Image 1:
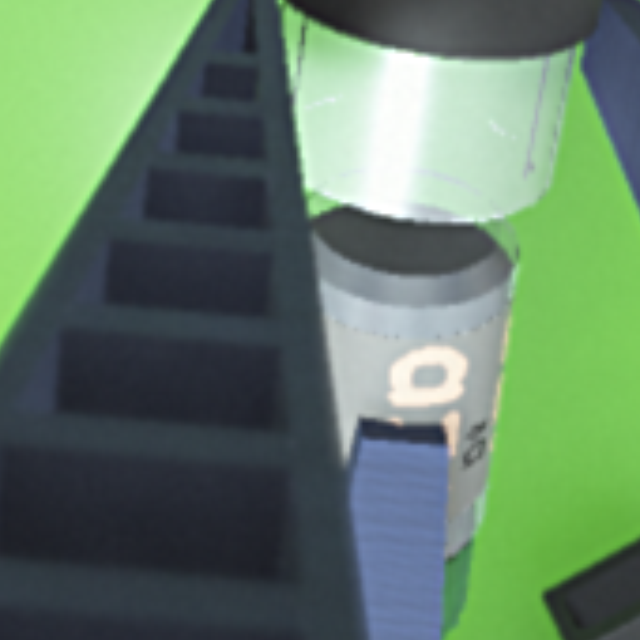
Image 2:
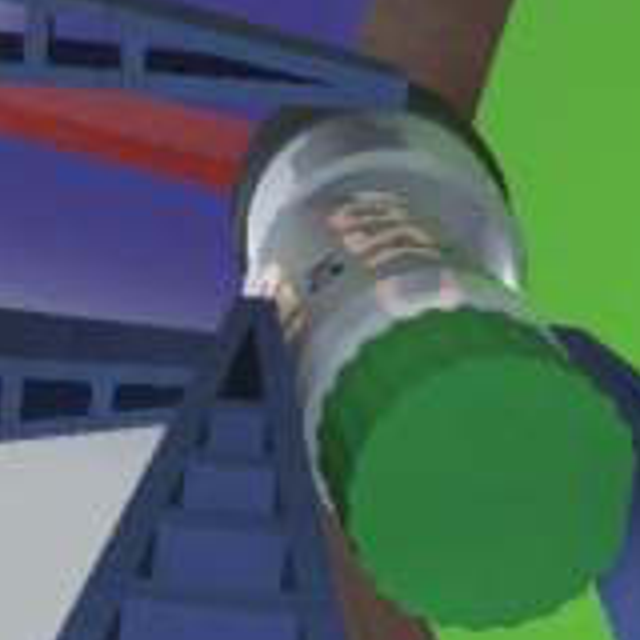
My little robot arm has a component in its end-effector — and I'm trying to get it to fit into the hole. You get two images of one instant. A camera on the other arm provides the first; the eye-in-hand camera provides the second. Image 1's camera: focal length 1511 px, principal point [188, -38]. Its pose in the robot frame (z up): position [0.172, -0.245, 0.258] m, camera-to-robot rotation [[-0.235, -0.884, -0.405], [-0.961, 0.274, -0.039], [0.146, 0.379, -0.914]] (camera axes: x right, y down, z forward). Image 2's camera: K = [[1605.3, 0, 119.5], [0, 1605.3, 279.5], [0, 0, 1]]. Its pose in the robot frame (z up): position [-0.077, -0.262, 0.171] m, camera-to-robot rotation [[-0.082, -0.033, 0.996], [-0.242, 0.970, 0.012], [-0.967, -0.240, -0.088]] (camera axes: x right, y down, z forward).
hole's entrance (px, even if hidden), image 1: [406, 152]
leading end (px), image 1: [404, 218]
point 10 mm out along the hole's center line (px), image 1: [393, 239]
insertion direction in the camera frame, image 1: [0.09, -0.94, -0.33]
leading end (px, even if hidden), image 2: [351, 295]
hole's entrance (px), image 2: [390, 282]
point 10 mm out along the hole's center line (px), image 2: [402, 317]
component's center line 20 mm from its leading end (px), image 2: [398, 361]
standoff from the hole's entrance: 5.0 mm
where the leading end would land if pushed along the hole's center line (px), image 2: [346, 279]
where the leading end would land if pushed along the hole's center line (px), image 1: [411, 173]

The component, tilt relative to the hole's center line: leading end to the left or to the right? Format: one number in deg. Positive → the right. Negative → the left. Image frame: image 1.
-3

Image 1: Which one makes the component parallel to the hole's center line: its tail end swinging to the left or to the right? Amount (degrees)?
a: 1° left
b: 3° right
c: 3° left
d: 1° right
c

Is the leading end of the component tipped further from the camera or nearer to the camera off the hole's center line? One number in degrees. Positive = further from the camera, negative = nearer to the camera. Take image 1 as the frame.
-7

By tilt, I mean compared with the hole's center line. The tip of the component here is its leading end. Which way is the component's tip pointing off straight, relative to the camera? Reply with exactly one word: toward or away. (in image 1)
toward

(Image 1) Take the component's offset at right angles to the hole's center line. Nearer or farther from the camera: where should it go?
farther

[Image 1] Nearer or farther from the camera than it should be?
nearer

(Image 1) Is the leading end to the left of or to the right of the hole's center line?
right

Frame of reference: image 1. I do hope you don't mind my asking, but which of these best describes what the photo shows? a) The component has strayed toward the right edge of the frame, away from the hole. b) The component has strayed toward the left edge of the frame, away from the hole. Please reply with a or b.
a
